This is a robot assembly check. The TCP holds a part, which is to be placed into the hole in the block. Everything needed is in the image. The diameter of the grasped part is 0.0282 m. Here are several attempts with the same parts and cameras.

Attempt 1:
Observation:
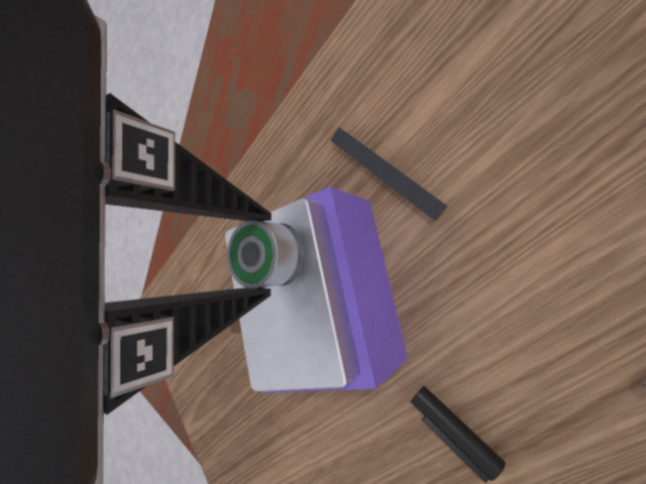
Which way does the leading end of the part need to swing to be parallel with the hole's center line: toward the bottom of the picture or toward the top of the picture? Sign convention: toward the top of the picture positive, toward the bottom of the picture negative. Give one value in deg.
0

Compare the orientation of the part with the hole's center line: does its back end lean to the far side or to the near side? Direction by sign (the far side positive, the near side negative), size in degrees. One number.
0

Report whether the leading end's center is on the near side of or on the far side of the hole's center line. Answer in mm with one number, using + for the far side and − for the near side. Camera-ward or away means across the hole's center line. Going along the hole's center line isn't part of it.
0

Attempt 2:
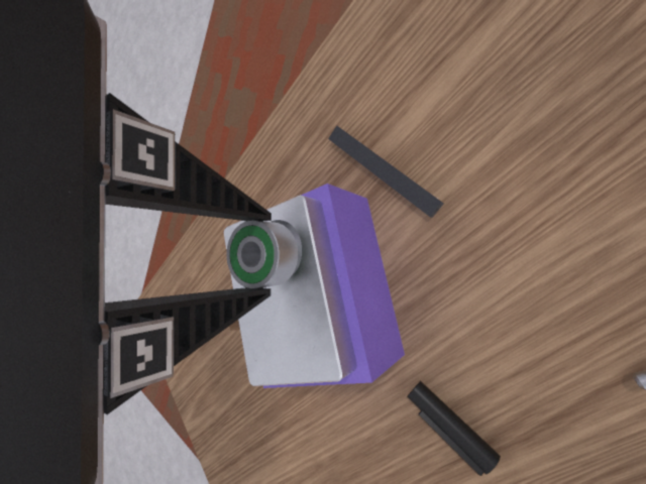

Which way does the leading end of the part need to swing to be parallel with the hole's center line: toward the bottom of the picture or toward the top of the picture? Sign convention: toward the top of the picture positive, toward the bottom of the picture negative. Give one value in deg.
-1

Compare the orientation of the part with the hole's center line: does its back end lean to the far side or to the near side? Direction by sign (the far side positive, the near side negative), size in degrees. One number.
-3

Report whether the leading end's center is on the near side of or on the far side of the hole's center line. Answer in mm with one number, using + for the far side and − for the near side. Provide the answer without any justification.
-2

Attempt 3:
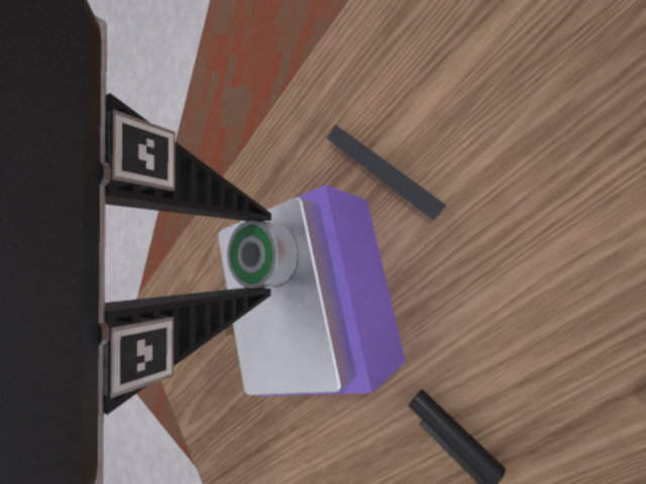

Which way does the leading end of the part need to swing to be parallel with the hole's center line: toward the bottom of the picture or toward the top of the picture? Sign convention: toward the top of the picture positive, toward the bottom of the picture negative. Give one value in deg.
0

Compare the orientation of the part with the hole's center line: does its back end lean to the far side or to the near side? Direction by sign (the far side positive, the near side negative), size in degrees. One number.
0

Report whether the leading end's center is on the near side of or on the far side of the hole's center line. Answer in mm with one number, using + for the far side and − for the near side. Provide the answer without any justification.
0

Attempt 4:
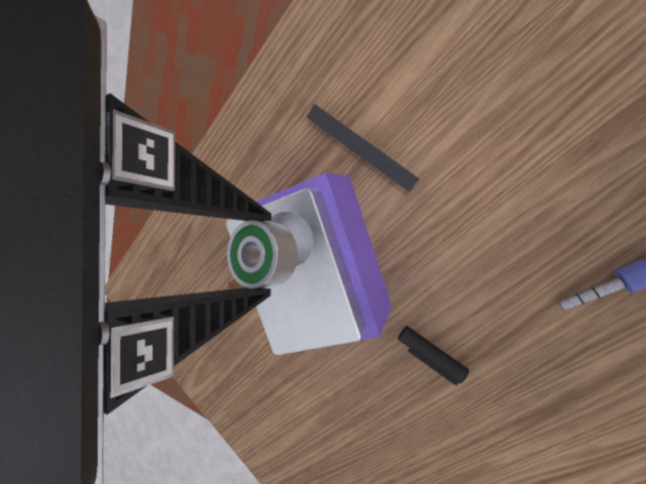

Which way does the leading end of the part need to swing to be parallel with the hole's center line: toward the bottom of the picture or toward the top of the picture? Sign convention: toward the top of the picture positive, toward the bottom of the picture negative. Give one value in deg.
15

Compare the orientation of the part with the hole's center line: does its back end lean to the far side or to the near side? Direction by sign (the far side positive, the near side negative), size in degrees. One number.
7

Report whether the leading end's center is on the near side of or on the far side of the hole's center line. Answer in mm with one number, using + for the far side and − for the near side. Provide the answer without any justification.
-2

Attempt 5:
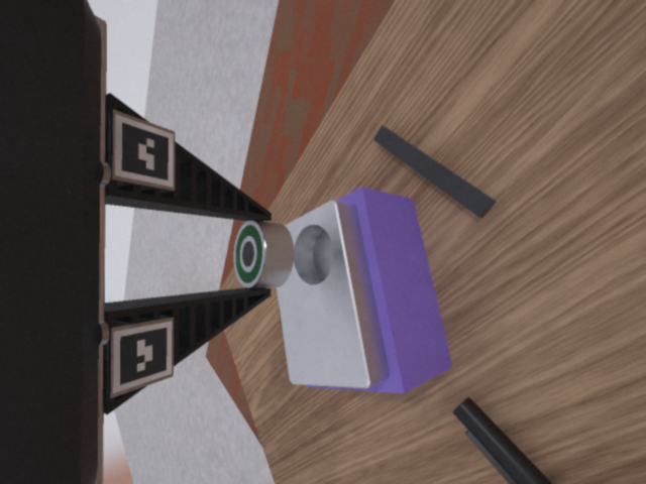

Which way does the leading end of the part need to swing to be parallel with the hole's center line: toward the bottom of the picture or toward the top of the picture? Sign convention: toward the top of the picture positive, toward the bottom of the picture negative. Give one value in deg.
2

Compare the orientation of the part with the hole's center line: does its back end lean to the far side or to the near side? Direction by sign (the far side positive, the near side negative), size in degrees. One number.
3

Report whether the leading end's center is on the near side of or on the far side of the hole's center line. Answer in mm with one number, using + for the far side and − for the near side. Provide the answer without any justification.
3

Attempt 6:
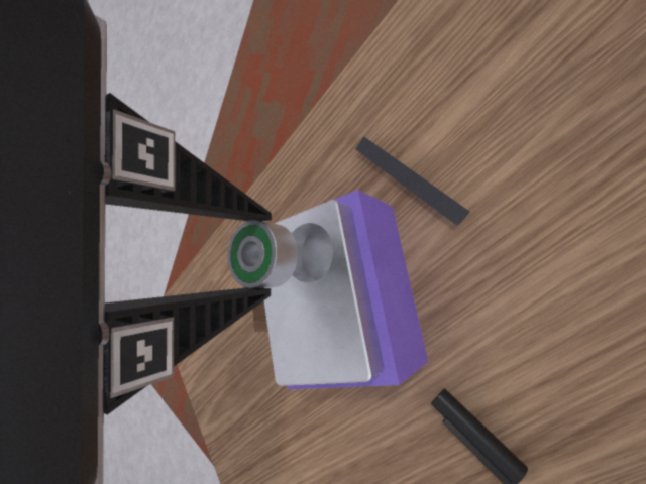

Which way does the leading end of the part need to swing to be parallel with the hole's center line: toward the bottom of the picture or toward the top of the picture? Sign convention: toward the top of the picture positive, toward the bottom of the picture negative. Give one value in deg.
0

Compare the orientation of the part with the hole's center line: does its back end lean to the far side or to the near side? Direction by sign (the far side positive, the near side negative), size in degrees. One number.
0

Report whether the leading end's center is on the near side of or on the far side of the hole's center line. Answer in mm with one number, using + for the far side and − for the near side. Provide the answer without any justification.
6

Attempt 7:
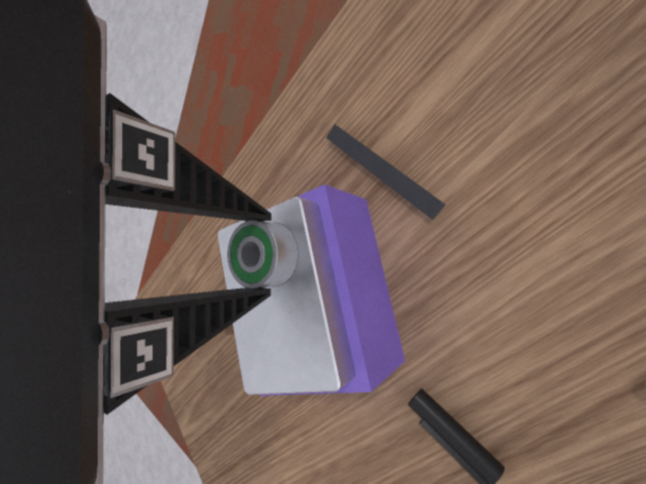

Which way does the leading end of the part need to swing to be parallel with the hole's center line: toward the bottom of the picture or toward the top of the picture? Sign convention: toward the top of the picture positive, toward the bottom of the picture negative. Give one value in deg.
0

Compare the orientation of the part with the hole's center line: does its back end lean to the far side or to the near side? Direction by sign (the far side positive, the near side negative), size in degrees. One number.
0

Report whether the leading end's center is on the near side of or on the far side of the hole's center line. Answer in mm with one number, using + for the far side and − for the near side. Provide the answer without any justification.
0

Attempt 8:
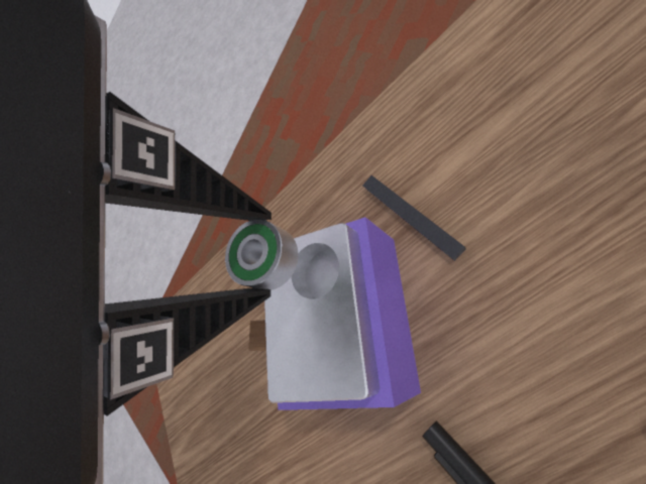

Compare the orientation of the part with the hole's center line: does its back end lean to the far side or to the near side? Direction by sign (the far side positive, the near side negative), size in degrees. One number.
-6

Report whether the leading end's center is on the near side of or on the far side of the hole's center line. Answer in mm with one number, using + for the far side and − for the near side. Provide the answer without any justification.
6
